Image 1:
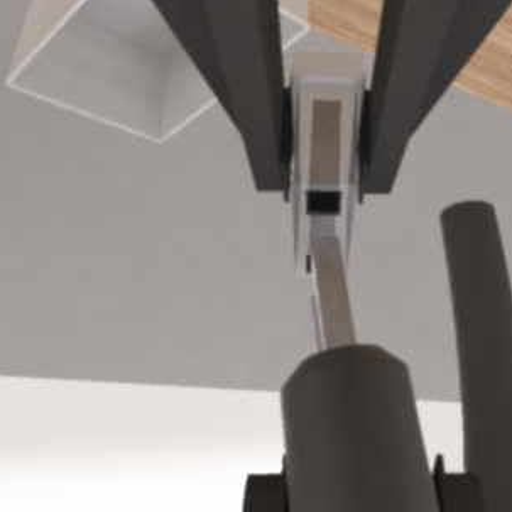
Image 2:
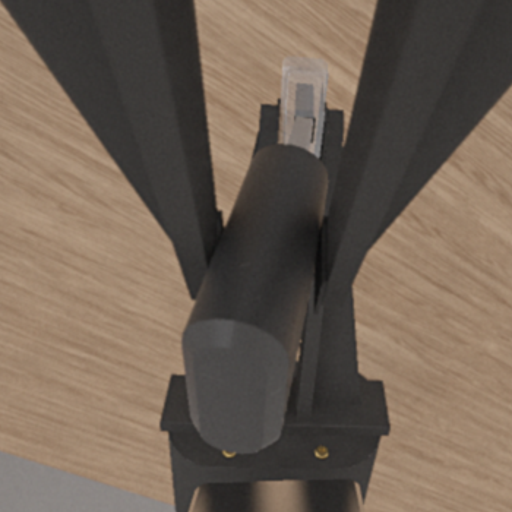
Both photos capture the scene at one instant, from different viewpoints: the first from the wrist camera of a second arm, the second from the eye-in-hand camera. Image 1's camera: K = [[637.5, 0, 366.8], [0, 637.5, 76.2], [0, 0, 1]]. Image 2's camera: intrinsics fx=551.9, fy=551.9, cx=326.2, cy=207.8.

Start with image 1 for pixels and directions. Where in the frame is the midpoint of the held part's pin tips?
(322, 274)

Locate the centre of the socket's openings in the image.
(322, 236)

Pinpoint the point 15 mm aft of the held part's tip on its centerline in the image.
(337, 373)

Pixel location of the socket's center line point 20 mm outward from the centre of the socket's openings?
(317, 370)

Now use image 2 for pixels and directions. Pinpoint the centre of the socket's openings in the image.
(300, 165)

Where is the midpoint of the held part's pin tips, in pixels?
(300, 164)

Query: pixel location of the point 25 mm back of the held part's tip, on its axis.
(280, 235)

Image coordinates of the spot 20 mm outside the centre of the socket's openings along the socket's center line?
(300, 219)

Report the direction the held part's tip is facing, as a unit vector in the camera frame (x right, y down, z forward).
[0.14, -0.67, 0.73]

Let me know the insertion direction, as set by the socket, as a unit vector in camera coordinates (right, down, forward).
[-0.03, -0.68, 0.73]

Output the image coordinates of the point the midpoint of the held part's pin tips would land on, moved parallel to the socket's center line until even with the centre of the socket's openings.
(300, 152)

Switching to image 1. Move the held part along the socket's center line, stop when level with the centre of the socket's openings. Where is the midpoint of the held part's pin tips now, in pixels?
(323, 247)

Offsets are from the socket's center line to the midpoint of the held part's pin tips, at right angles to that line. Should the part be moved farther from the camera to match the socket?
No

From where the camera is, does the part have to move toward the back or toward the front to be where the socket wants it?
front

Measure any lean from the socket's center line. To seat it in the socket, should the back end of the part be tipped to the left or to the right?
left

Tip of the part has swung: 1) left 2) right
1

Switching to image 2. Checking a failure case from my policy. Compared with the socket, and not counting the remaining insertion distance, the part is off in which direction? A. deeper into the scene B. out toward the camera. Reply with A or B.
B

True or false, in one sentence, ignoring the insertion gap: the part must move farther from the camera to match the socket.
True, it must move farther from the camera.
